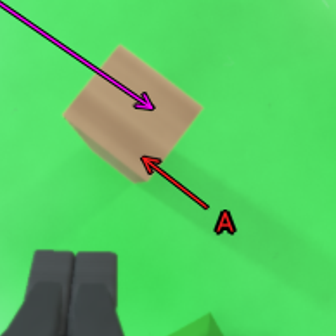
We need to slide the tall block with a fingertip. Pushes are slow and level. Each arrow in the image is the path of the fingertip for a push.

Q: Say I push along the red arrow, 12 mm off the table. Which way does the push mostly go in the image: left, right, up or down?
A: left

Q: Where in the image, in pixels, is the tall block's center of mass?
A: (129, 136)

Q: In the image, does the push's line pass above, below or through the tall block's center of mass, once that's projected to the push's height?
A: Through it

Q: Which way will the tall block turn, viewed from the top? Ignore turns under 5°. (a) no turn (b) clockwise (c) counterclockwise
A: a
